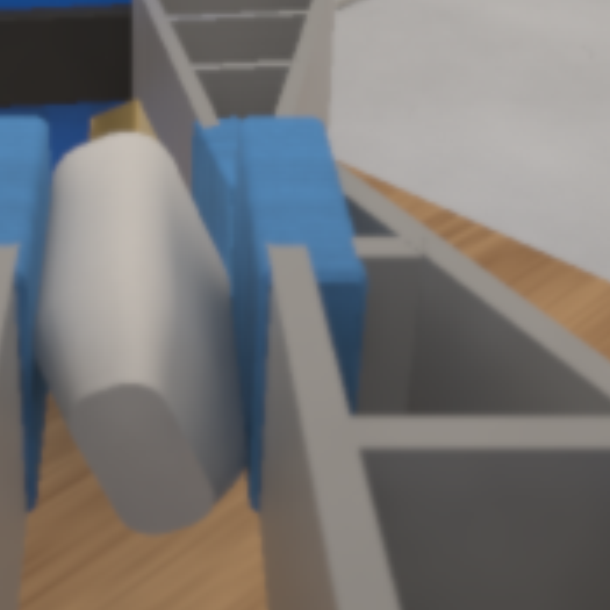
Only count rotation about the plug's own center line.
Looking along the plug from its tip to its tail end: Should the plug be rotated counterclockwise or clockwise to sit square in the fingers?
Counterclockwise
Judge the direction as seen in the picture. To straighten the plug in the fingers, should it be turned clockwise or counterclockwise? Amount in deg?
23.9° clockwise
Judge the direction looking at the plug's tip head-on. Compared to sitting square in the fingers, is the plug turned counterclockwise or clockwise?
Clockwise
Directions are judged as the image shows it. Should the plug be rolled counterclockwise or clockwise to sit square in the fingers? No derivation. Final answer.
Clockwise
